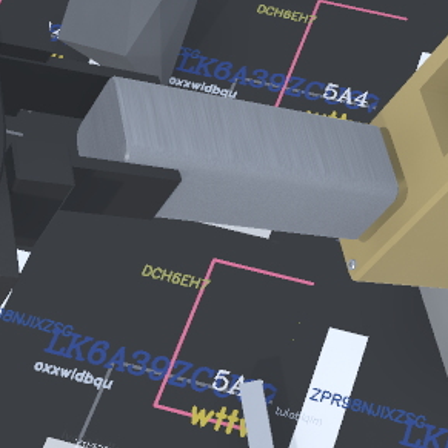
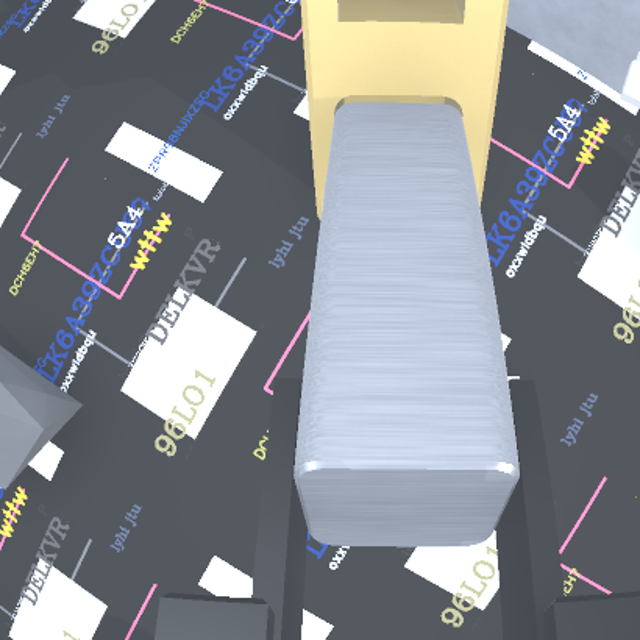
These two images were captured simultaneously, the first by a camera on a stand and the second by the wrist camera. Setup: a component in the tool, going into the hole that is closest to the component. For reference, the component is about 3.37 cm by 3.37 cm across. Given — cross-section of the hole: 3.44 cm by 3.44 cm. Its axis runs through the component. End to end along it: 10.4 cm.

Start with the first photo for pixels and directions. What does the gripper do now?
It's lined up and straight, so push it straight in.
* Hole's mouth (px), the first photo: (373, 184)
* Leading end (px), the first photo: (366, 183)
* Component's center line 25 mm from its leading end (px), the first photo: (309, 174)
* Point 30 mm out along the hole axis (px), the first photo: (305, 174)
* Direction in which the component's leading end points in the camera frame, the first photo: [0.79, 0.11, 0.60]
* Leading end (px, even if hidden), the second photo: (397, 154)
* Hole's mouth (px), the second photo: (397, 148)
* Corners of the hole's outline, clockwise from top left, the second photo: (333, 95), (464, 97), (453, 198), (338, 196)
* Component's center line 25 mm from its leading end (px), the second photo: (398, 208)
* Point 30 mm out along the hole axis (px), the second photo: (400, 213)
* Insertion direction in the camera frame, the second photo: [0.01, -0.84, 0.55]
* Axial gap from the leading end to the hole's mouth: 3 mm
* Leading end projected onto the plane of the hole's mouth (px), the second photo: (397, 148)
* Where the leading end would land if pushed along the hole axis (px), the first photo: (373, 184)
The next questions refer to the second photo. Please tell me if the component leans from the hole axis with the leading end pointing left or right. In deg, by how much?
0.3 deg right
